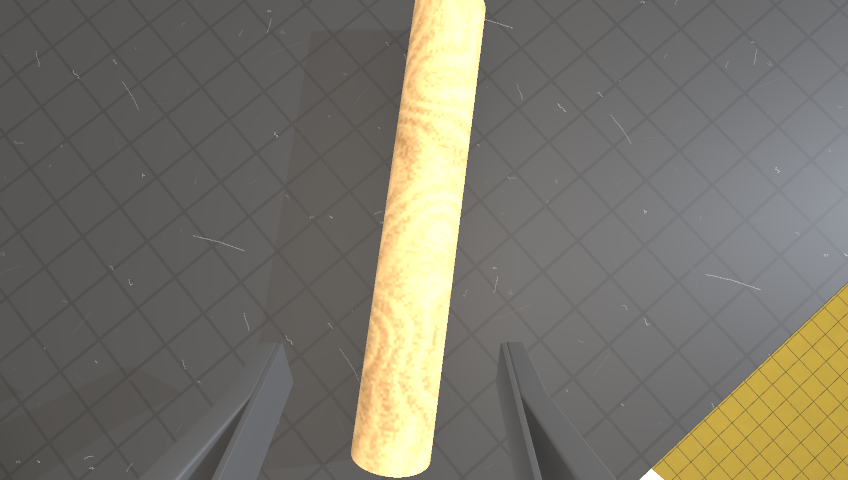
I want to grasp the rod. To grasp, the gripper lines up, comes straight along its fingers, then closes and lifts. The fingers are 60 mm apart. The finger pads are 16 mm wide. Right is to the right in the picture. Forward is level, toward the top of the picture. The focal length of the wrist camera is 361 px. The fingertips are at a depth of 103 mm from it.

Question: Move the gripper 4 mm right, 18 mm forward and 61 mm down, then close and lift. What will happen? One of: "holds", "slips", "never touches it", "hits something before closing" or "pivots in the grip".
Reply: holds

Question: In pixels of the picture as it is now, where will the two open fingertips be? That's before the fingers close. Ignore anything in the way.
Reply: [349, 289] and [480, 289]

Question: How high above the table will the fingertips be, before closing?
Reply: 12 mm

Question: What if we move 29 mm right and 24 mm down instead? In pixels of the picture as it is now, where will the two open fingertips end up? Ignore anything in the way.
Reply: [396, 346] and [566, 345]

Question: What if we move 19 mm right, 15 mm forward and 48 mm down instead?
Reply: [377, 299] and [519, 299]

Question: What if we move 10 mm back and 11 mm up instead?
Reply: [270, 415] and [507, 415]

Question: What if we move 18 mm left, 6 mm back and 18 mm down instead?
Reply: [254, 368] and [432, 368]

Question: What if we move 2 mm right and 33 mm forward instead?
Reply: [299, 246] and [502, 245]

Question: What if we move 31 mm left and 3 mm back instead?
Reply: [182, 374] and [390, 374]

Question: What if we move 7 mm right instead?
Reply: [314, 363] and [524, 362]
